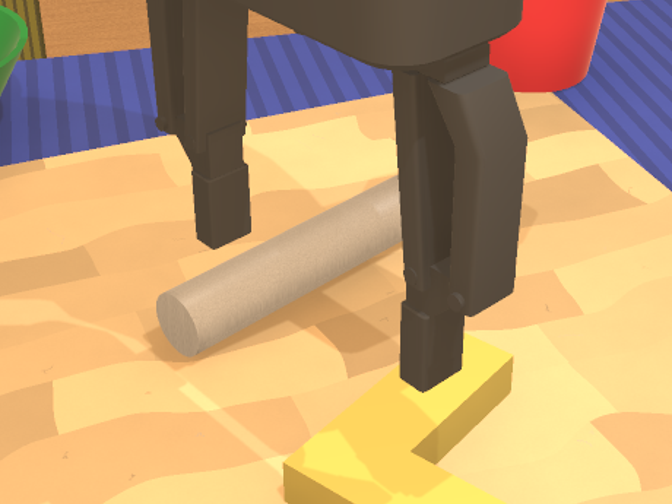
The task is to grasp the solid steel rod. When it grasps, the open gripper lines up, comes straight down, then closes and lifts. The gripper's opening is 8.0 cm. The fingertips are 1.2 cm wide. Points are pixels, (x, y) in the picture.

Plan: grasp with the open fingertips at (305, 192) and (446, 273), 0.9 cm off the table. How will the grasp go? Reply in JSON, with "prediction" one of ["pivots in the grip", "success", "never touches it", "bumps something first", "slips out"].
{"prediction": "success"}
